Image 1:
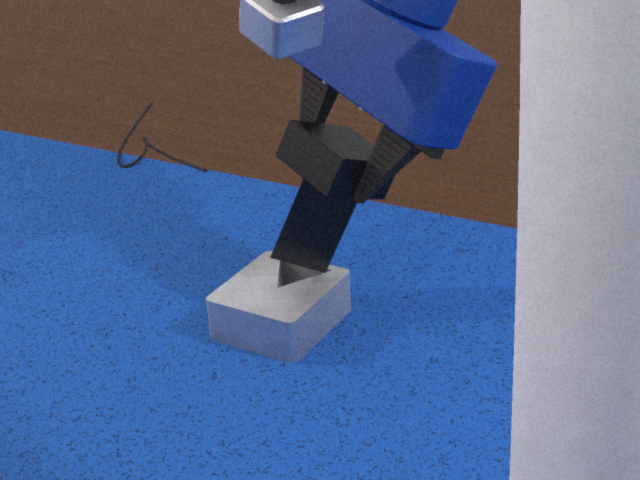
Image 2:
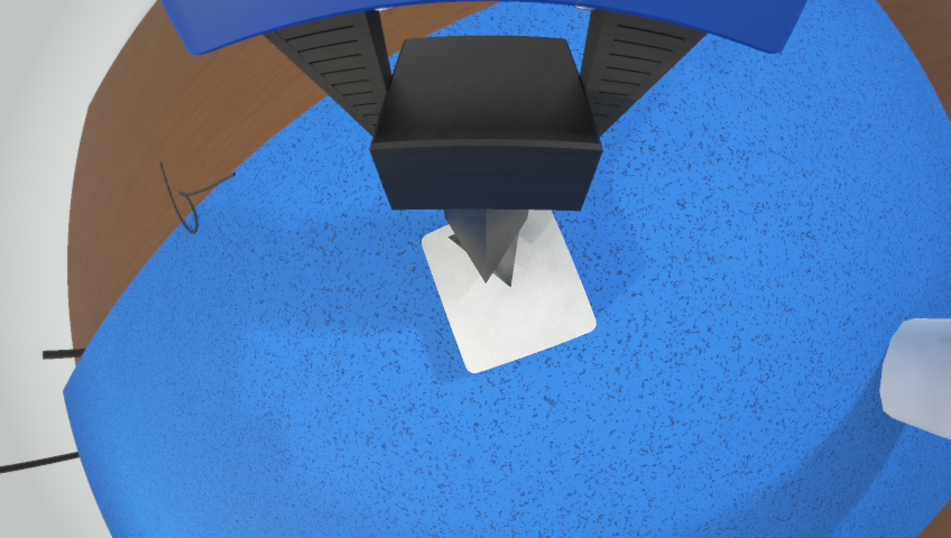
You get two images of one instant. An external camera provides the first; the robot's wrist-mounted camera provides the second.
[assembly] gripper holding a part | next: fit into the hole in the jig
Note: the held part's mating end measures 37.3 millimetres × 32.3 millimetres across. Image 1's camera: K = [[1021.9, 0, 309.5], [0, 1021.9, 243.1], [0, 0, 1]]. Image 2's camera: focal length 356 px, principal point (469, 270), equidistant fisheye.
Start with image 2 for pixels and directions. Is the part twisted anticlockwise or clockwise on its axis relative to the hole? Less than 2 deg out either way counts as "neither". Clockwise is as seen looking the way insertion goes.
clockwise
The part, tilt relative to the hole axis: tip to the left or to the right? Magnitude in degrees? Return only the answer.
left, 12 deg
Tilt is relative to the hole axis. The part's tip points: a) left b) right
a
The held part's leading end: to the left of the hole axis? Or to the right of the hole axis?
left
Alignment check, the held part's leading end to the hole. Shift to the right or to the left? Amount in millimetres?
right, 1.1 mm
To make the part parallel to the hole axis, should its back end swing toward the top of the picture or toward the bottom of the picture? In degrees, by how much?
down, 22 deg
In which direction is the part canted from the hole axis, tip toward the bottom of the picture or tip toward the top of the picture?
down
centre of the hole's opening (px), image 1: (296, 271)
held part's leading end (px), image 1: (295, 257)
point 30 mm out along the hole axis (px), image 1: (293, 229)
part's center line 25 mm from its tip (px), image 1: (310, 223)
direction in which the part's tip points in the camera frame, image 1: [-0.37, 0.85, 0.38]
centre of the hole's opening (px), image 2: (493, 242)
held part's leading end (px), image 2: (486, 238)
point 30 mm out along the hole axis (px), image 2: (477, 231)
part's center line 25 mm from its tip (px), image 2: (486, 204)
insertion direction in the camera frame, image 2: [0.27, 0.06, 0.96]
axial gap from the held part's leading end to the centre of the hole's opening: 9.6 mm
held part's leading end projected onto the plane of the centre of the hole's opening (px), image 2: (490, 241)
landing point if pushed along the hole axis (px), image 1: (296, 270)
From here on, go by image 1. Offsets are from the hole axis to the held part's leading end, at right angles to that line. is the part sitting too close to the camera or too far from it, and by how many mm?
too far from the camera, 1.2 mm
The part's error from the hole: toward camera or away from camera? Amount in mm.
Away from camera, 1.2 mm.
